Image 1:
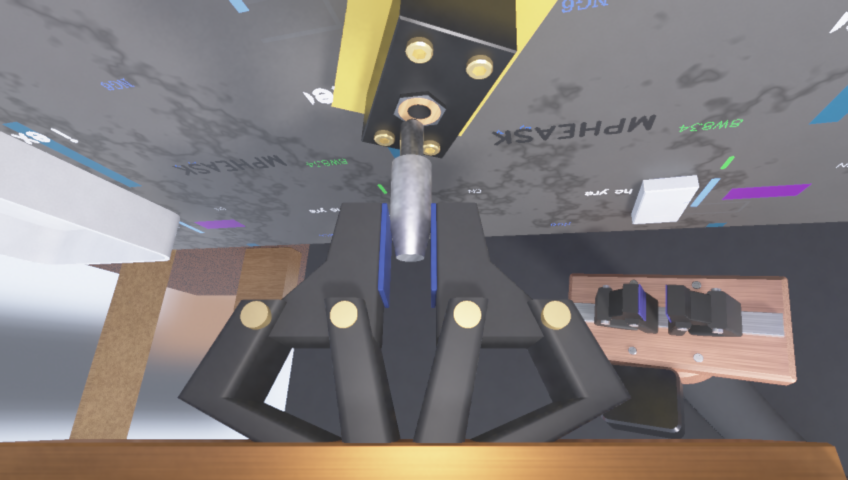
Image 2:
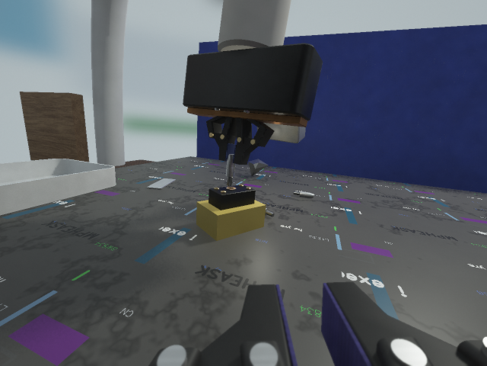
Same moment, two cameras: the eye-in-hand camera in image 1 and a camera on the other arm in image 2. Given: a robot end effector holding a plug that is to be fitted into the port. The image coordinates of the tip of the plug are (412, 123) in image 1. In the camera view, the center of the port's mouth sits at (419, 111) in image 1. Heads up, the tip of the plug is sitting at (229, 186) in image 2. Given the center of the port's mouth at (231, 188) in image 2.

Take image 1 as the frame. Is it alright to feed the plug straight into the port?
No. Tilt the plug's rear end 3 degrees to the left, pivoting on its tip. Shift the plug 1.5 mm to the right and 1.7 mm nearer to the camera. Then guide it straight in.
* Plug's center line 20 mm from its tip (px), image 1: (411, 200)
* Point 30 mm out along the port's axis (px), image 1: (411, 231)
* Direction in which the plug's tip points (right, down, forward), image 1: [0.00, -0.95, 0.32]
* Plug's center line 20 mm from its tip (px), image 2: (230, 167)
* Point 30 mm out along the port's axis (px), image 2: (232, 159)
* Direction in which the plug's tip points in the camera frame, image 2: [-0.11, 0.96, 0.28]
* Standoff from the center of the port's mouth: 2.2 mm
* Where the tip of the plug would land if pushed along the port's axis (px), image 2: (228, 188)
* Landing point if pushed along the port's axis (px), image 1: (412, 115)
